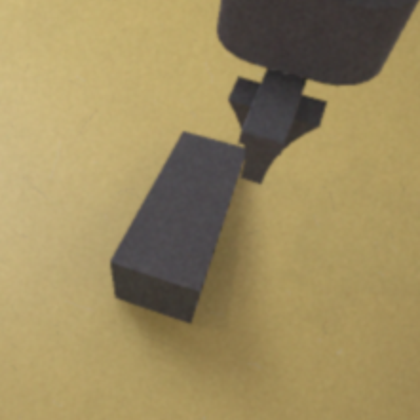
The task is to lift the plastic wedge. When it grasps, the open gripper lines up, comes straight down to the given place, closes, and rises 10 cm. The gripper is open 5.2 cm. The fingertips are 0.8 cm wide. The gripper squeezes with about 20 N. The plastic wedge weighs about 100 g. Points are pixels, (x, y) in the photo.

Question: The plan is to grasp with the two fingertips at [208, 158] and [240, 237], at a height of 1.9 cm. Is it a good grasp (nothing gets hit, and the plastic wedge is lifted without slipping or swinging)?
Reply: No.
